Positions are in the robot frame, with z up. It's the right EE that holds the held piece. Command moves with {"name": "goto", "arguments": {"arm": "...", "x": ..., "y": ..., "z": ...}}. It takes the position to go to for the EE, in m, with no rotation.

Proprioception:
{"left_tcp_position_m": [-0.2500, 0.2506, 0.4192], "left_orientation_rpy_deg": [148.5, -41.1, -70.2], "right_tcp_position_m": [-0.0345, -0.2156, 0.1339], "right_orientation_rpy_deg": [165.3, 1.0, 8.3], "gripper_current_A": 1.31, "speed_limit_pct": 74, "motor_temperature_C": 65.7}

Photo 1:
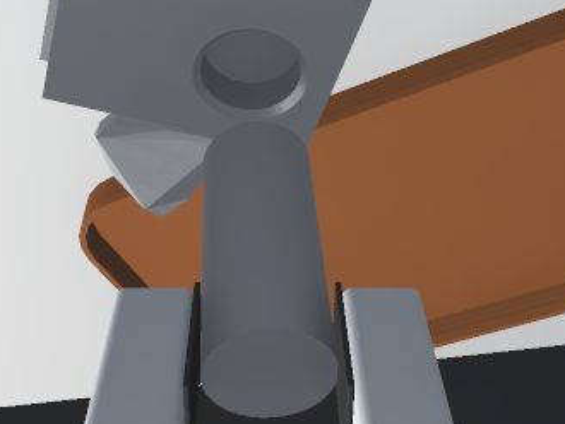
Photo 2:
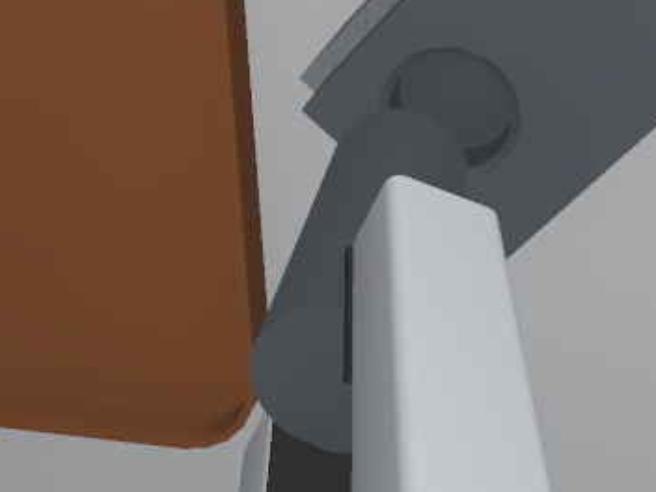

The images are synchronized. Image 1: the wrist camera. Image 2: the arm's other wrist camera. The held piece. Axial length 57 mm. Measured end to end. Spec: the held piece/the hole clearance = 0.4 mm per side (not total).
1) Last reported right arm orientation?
[165.3, 1.0, 8.3]
